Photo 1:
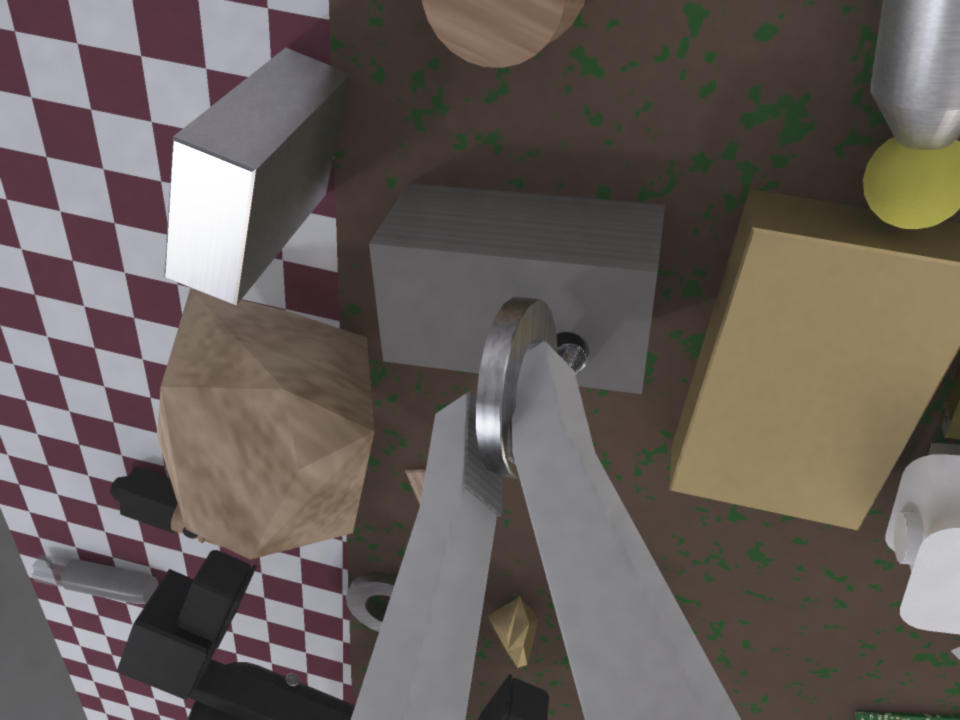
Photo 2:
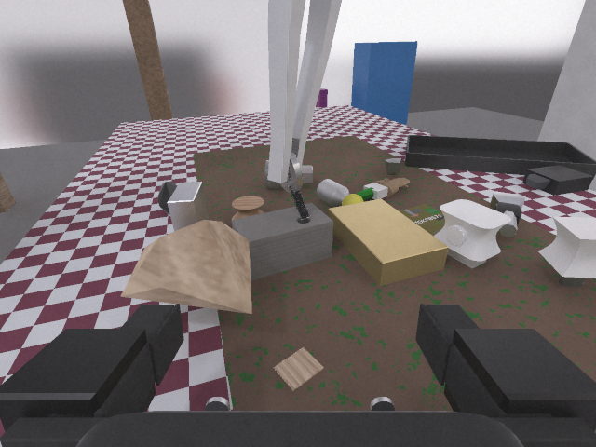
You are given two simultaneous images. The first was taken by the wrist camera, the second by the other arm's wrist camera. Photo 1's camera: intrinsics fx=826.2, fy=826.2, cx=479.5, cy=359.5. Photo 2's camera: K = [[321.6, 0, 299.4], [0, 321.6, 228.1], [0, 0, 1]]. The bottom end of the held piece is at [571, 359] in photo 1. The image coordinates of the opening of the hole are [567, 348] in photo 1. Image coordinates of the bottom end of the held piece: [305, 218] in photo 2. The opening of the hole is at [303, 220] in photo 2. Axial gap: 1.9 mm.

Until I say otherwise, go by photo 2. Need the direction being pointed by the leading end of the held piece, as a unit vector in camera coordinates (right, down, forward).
[0.36, 0.92, 0.12]

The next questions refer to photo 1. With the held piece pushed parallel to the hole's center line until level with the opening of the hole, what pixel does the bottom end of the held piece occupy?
[572, 354]

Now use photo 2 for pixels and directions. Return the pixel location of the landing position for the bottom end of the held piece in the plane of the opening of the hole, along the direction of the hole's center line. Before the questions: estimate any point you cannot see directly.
[305, 220]

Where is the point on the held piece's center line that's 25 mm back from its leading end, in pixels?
[293, 185]

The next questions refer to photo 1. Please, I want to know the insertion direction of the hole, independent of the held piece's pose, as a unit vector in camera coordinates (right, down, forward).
[0.22, -0.61, 0.76]

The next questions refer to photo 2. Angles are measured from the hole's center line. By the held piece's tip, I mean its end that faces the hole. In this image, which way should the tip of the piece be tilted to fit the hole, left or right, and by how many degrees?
Left, 20 degrees

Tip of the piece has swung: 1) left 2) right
2

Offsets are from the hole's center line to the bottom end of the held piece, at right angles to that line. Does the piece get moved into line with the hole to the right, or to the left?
left

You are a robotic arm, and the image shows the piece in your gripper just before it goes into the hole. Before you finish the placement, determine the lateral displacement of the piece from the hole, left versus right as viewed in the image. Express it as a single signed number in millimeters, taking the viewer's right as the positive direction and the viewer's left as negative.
+1.7 mm

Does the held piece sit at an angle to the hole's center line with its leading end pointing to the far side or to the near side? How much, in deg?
near side, 22°

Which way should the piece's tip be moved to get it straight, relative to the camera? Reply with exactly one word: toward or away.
away

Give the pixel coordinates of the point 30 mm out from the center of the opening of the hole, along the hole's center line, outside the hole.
[302, 181]

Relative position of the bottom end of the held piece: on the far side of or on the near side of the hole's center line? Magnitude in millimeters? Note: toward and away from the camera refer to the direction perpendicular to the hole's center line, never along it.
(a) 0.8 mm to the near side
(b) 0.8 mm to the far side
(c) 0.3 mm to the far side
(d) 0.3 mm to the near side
a

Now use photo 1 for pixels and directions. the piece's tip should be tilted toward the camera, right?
yes

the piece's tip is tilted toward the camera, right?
no
